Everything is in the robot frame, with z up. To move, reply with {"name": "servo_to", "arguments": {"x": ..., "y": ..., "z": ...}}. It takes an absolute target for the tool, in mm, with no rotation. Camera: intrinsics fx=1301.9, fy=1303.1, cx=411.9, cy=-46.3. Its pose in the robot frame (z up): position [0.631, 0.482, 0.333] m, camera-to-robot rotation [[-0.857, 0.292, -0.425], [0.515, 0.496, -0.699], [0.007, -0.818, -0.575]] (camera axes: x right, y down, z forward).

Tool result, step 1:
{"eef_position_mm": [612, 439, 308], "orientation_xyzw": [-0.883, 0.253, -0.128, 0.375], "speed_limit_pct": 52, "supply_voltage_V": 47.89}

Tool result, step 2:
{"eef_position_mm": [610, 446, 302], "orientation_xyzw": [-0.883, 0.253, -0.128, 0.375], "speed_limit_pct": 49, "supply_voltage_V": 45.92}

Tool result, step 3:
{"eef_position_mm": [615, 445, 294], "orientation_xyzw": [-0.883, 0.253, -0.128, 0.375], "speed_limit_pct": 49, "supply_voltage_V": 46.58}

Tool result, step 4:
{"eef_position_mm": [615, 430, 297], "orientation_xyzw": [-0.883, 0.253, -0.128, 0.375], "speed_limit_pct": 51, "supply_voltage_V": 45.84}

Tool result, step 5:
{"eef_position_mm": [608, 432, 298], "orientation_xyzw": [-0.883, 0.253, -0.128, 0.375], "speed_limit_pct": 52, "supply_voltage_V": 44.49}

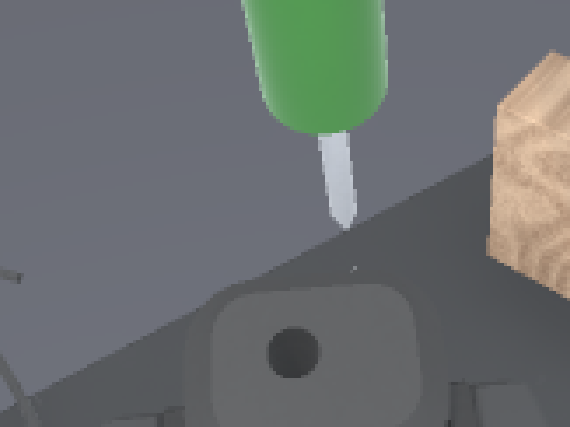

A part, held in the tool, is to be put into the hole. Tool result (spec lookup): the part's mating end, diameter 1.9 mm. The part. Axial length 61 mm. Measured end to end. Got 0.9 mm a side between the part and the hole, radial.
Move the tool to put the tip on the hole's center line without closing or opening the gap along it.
{"name": "servo_to", "arguments": {"x": 615, "y": 437, "z": 296}}
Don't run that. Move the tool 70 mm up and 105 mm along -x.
{"name": "servo_to", "arguments": {"x": 503, "y": 432, "z": 368}}
